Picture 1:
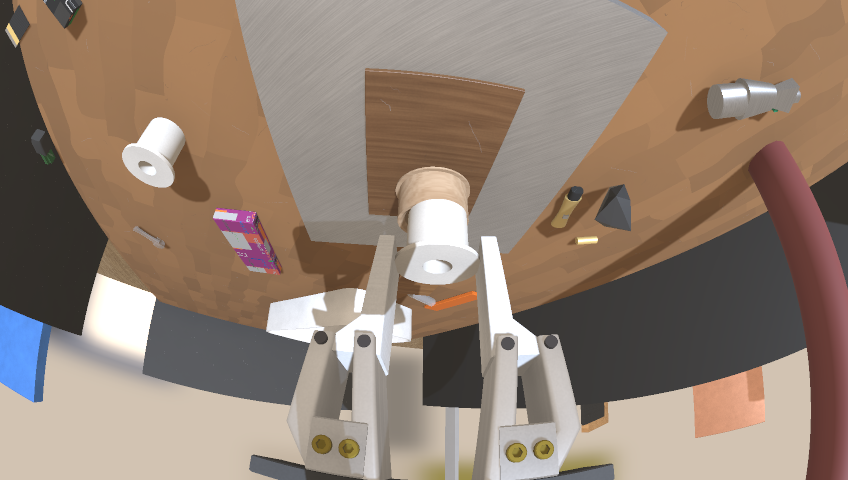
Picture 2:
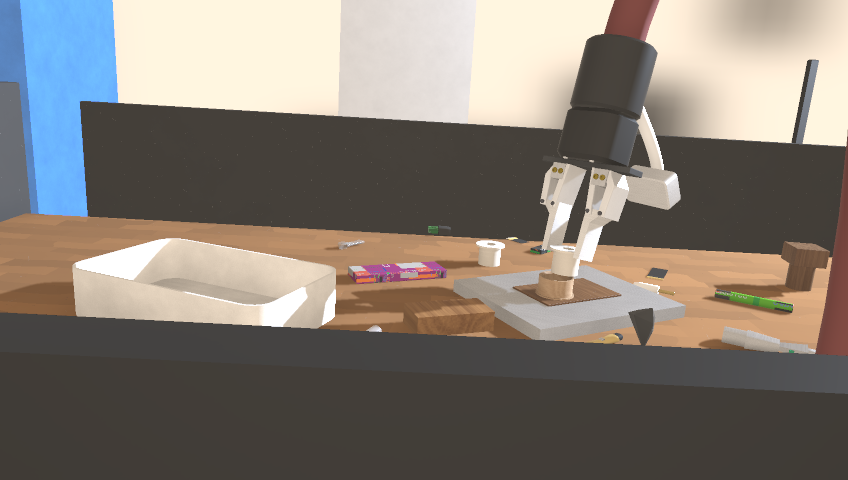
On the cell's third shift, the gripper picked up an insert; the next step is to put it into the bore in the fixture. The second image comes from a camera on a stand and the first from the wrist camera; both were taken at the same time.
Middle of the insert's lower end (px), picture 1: (437, 217)
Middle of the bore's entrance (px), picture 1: (433, 222)
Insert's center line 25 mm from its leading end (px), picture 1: (437, 263)
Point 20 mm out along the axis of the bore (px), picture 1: (433, 258)
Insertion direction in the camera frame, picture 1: [0.01, -0.89, 0.46]
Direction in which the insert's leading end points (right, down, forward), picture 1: [0.03, -0.85, 0.53]
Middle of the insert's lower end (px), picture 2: (564, 273)
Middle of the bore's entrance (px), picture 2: (556, 276)
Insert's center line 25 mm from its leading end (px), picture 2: (567, 249)
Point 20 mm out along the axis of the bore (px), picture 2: (558, 257)
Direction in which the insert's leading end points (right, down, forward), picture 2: [-0.11, 0.98, 0.18]
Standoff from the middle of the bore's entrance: 3 mm
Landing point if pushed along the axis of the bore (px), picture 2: (563, 275)
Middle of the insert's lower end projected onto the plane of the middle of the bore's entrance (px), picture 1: (437, 212)
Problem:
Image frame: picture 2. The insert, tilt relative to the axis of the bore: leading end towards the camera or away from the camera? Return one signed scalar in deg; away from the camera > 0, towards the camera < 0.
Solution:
-4
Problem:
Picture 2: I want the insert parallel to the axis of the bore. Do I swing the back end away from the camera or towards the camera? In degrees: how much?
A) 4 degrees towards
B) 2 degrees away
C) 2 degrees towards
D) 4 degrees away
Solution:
A
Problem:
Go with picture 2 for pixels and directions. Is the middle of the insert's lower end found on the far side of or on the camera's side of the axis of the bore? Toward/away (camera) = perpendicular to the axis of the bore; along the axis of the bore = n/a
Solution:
Far side
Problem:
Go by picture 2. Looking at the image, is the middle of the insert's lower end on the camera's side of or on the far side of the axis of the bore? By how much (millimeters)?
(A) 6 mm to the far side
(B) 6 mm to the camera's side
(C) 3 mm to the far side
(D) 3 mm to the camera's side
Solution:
A
